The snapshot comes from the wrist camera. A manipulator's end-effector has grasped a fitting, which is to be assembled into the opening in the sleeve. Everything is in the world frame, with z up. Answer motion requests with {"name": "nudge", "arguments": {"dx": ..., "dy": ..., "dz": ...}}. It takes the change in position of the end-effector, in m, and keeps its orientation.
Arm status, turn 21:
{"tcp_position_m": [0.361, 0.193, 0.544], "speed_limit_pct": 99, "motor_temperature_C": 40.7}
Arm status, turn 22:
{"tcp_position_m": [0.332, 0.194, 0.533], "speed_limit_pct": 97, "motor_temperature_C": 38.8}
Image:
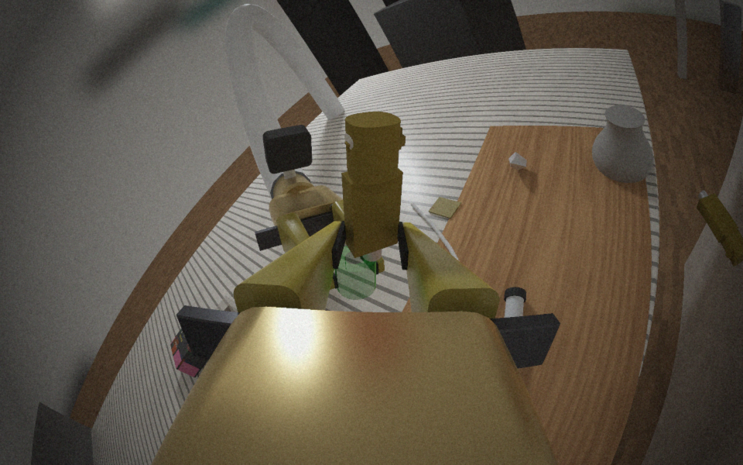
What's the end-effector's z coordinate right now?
0.533
